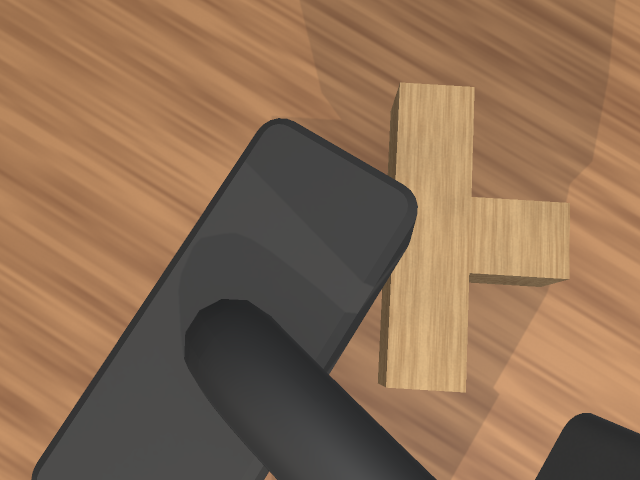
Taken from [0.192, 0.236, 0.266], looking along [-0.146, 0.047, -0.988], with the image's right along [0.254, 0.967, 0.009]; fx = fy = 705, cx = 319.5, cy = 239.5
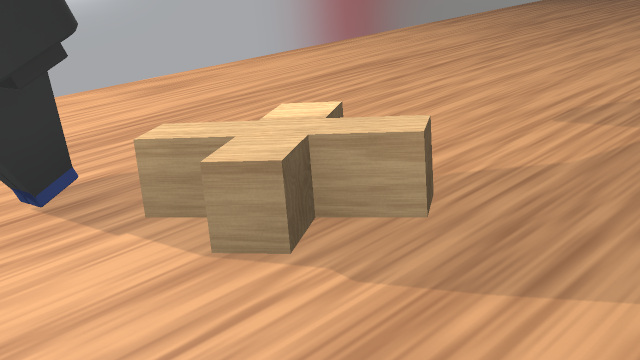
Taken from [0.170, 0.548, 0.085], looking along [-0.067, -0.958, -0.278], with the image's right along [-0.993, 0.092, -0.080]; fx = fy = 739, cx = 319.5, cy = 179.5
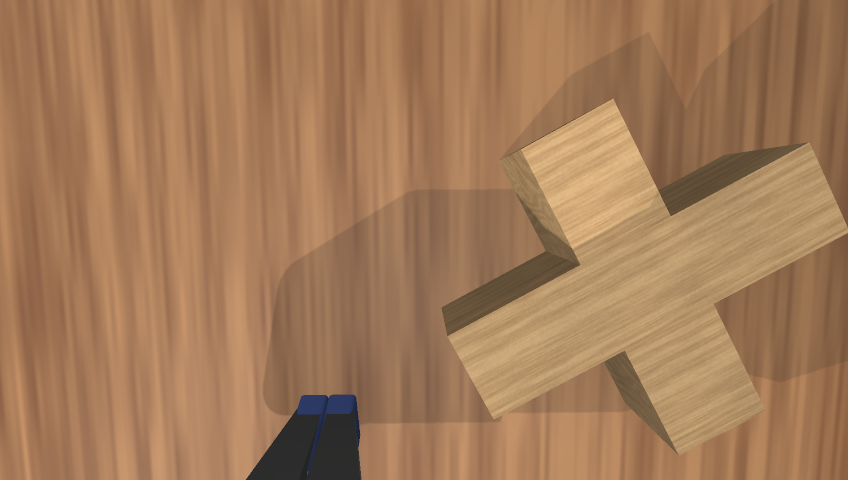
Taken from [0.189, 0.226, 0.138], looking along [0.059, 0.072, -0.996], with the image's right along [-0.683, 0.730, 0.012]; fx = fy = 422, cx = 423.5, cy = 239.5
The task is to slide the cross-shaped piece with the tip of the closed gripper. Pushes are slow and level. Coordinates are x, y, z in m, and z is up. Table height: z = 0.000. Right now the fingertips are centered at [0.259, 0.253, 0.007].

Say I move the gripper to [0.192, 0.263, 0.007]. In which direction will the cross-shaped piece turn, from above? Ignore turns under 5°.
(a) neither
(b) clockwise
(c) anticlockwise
b

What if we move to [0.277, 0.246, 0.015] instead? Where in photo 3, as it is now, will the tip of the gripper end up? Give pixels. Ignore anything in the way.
[269, 455]
